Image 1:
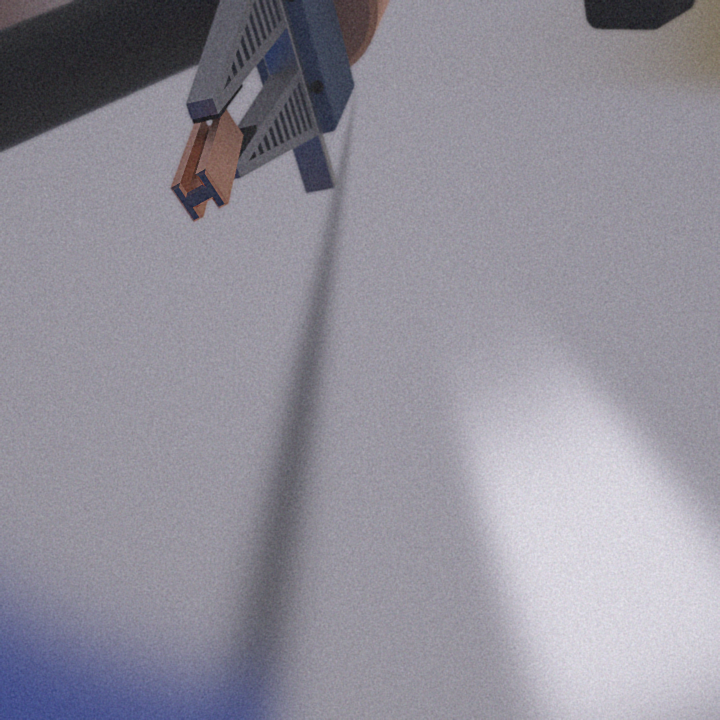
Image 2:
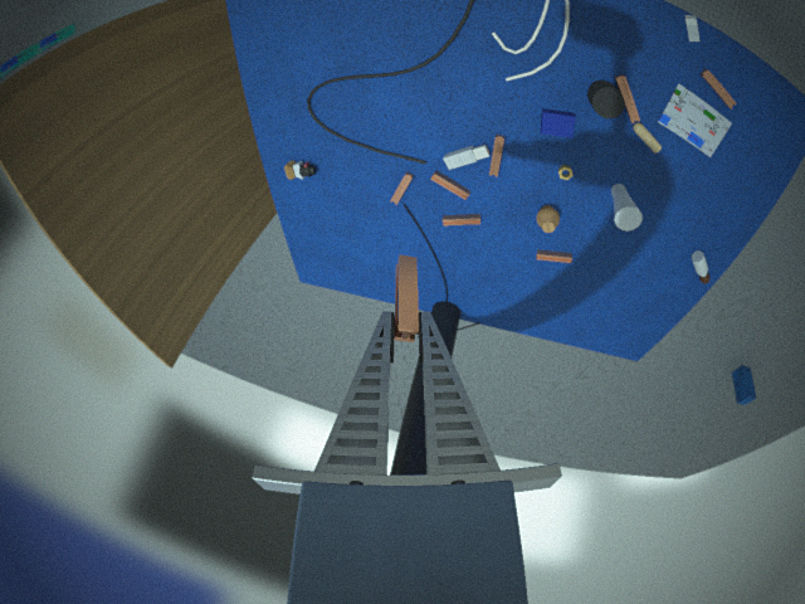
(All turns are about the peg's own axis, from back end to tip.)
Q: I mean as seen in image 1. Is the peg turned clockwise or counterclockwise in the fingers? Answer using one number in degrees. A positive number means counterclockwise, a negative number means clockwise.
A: 13.4
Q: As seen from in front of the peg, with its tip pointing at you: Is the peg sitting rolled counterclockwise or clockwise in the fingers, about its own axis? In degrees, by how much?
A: Counterclockwise, 13.4 deg
